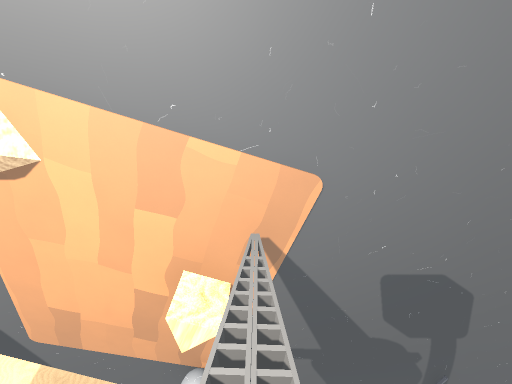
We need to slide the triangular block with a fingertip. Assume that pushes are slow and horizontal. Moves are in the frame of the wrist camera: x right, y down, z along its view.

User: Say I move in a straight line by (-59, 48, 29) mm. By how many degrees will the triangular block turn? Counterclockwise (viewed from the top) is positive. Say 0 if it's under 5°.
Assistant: 38

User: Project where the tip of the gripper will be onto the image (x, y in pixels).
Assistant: (183, 288)
